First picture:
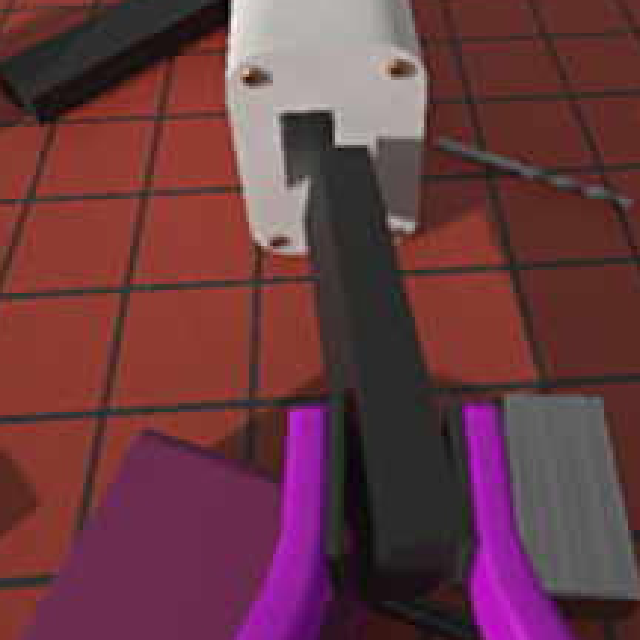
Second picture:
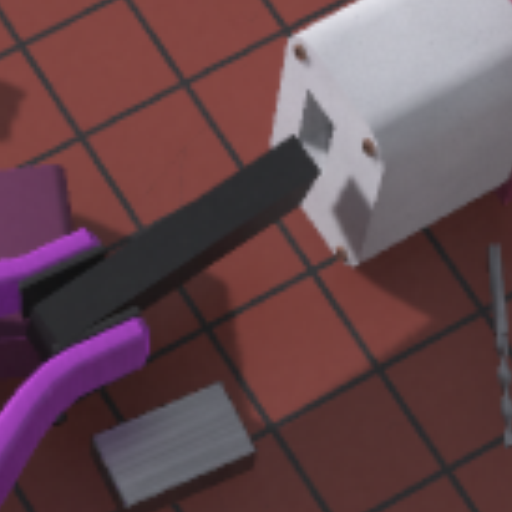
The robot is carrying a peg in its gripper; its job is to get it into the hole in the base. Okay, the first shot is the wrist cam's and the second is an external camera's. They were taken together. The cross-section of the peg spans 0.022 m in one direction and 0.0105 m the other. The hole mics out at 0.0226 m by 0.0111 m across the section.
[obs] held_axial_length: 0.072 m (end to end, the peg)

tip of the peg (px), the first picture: (334, 185)
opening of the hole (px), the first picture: (309, 151)
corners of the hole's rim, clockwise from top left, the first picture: (277, 112), (334, 108), (338, 186), (287, 190)
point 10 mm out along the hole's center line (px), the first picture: (311, 186)
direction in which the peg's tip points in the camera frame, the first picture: [-0.17, -0.68, 0.71]
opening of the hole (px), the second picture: (315, 133)
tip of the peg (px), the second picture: (297, 170)
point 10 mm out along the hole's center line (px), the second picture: (278, 153)
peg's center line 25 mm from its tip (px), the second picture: (210, 228)
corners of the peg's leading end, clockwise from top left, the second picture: (294, 133), (321, 171), (300, 205), (274, 169)
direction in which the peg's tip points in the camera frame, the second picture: [0.81, -0.57, 0.16]
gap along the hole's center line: 7.8 mm
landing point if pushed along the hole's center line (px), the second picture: (325, 154)
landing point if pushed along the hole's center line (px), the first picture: (332, 158)

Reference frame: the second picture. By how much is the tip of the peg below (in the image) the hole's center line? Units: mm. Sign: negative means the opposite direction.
5.3

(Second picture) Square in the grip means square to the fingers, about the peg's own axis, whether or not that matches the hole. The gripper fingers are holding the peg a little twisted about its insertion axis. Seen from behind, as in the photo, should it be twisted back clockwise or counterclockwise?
Counterclockwise

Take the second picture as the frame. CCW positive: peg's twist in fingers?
-10.7°

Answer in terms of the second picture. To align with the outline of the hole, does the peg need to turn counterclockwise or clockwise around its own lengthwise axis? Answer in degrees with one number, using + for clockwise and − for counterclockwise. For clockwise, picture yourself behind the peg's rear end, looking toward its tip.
-10.8

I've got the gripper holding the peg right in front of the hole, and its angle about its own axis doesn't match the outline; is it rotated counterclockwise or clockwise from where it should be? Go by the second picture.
It's rotated 10.8° clockwise from where it should be.

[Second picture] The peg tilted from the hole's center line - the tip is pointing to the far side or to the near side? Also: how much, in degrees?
2.1° to the far side

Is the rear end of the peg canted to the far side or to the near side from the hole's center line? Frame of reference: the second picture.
near side

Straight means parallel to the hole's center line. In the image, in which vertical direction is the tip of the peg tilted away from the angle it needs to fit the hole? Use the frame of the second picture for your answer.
Up

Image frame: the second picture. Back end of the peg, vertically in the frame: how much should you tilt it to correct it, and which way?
4.6°, up

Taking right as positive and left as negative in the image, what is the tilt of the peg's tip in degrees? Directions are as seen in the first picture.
-5.1°

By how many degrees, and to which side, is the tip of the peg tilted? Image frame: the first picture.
5.1° to the left

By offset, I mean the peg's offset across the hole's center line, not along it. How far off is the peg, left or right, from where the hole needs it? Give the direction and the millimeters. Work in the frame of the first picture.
4.8 mm right
